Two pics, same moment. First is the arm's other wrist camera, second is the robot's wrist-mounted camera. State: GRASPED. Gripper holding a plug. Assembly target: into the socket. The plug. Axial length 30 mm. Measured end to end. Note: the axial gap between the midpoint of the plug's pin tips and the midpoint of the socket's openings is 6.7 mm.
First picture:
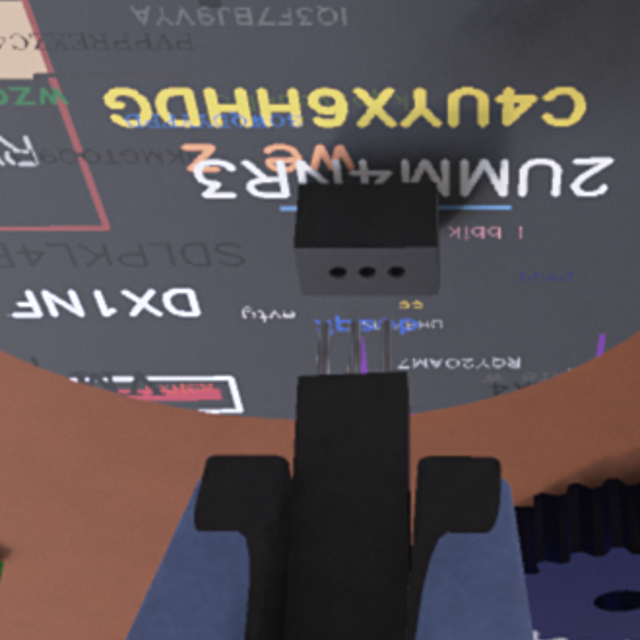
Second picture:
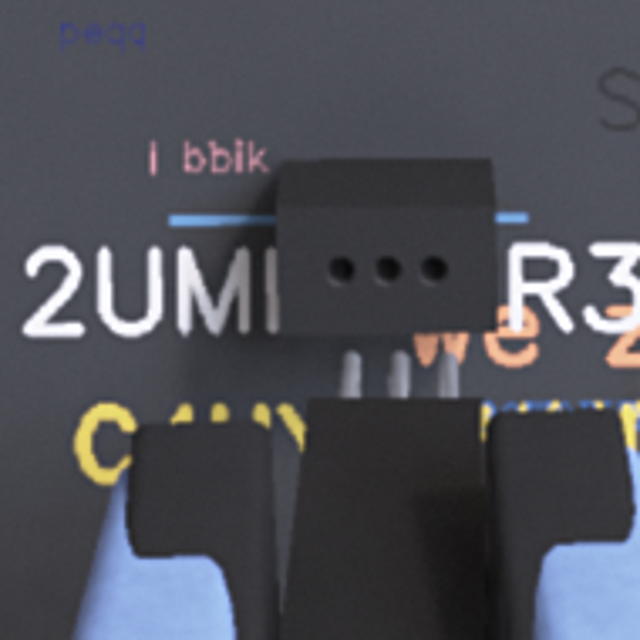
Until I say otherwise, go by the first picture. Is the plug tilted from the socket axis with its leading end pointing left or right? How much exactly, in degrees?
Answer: Left, 1°
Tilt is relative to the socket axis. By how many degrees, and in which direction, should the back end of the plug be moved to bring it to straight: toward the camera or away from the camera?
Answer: 5°, away from the camera
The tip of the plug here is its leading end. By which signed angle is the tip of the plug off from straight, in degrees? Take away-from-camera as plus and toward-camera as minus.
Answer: +5°
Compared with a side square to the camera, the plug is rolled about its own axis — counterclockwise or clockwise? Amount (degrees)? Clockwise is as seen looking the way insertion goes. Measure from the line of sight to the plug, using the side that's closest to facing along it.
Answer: Counterclockwise, 5°
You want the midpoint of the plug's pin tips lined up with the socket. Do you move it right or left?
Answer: Right
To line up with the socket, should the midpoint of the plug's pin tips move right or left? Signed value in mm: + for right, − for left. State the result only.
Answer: +0.8
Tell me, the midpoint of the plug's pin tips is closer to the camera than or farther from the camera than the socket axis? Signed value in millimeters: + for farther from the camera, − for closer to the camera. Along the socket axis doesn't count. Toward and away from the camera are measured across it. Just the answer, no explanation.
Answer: -1.8
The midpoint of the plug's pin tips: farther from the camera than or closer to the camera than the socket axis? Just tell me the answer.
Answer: Closer
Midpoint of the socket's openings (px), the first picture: x=368, y=272
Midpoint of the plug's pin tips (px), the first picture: x=355, y=324
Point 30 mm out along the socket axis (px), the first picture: x=354, y=599
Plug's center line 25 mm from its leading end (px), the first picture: x=350, y=599
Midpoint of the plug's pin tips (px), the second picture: x=399, y=360
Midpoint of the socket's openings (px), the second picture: x=387, y=270
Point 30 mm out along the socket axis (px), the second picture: x=382, y=571
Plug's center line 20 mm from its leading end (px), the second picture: x=387, y=609
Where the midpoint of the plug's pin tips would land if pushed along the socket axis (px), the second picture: x=400, y=304
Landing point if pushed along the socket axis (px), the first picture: x=358, y=259
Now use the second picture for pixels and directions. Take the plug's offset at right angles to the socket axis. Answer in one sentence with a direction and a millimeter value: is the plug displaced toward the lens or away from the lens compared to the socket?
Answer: It is displaced 1.9 mm away from the lens.
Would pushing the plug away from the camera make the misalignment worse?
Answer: Yes
